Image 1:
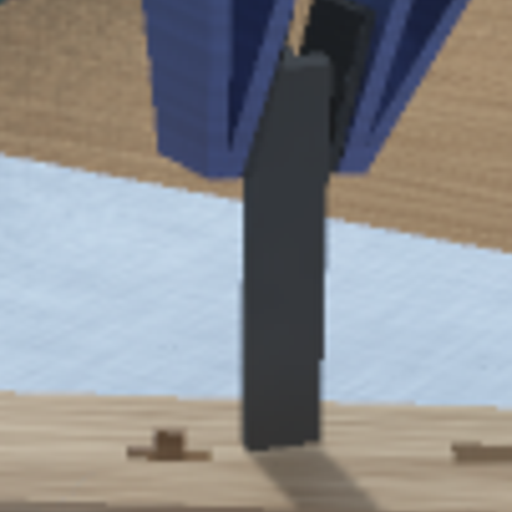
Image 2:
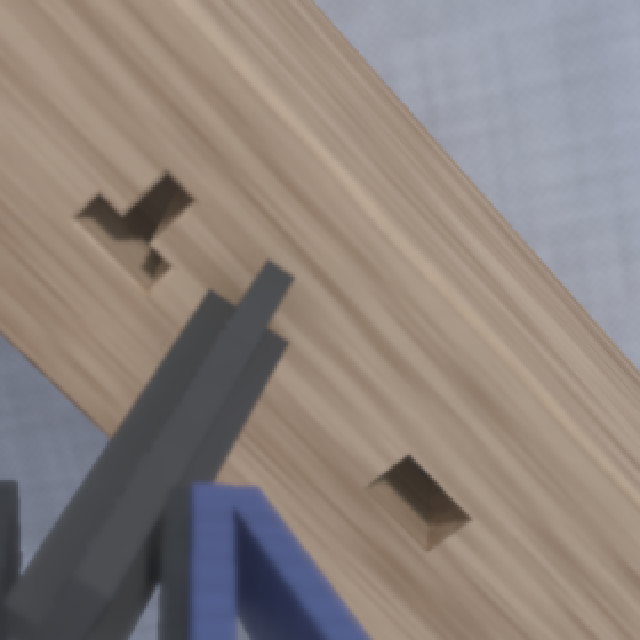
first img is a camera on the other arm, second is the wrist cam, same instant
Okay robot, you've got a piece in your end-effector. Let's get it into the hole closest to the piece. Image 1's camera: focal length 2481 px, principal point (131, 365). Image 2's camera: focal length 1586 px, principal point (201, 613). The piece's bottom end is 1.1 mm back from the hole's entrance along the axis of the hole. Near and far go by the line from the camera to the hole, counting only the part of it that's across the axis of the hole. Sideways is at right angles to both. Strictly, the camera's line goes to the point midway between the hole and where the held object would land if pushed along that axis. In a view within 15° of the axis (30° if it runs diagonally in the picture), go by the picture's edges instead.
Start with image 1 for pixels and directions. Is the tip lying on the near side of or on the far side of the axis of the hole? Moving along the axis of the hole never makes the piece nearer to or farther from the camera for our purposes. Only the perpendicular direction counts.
far side

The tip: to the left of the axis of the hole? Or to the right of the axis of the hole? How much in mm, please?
right, 9.8 mm

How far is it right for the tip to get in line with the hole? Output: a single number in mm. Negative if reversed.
-9.8

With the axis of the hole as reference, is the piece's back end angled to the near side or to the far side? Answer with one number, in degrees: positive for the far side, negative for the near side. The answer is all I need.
-11

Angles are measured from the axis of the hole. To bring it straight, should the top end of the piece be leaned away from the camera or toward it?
Lean it 11 degrees away from the camera.

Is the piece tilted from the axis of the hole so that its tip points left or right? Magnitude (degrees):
right, 2 degrees

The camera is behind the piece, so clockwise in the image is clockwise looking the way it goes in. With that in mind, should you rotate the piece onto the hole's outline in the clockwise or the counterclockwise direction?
Rotate it in the clockwise direction.

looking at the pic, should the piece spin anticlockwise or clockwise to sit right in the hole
clockwise
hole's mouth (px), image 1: (170, 444)
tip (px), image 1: (273, 427)
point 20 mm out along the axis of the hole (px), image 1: (176, 243)
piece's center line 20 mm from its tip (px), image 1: (276, 244)
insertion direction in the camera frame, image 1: [-0.02, 0.94, 0.35]
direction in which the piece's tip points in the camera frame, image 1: [0.02, 0.85, 0.52]
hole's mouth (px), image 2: (144, 223)
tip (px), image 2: (257, 303)
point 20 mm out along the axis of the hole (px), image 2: (88, 326)
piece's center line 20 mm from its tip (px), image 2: (173, 445)
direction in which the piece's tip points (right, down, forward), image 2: [0.30, -0.60, 0.74]
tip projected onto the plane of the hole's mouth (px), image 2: (259, 298)
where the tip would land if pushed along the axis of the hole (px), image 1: (273, 438)

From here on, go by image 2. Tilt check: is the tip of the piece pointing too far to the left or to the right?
right

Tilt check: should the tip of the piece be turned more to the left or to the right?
left
